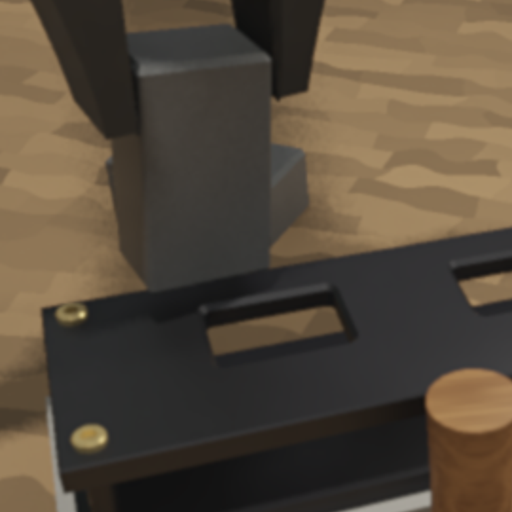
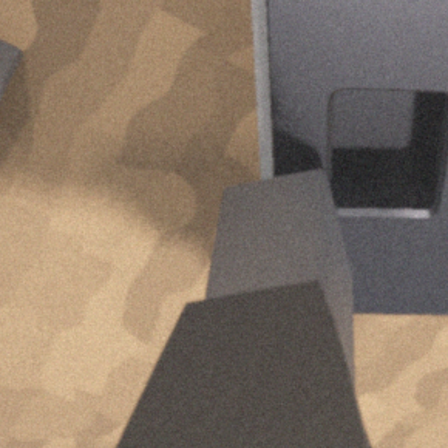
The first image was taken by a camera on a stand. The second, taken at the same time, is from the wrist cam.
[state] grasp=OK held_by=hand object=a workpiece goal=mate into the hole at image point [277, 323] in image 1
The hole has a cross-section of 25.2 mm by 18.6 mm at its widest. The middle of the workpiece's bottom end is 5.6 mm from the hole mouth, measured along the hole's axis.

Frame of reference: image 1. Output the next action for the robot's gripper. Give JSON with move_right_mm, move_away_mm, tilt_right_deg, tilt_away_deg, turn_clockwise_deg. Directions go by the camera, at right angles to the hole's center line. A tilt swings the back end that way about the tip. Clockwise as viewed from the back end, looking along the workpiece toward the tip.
{"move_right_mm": 13.5, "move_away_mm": -15.0, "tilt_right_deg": -6, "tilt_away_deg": -2, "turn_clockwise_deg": 13}
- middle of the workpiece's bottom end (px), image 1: (195, 263)
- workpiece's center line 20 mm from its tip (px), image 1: (192, 169)
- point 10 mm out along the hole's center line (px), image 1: (272, 279)
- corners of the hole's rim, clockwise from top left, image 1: (201, 308), (331, 284), (355, 339), (217, 365)
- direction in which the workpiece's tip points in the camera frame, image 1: [-0.13, 0.83, 0.55]
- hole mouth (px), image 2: (387, 156)
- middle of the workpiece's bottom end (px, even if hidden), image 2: (290, 230)
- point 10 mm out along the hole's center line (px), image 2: (393, 195)
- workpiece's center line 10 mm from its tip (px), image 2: (288, 267)
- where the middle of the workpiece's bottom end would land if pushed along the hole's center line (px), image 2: (290, 208)
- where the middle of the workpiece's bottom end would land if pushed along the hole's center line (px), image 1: (199, 287)
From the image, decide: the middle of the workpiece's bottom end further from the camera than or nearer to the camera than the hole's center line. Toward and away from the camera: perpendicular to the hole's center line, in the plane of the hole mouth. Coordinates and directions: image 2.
further
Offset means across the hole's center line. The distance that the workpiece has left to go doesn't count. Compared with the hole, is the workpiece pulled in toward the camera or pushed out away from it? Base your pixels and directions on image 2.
Pushed out
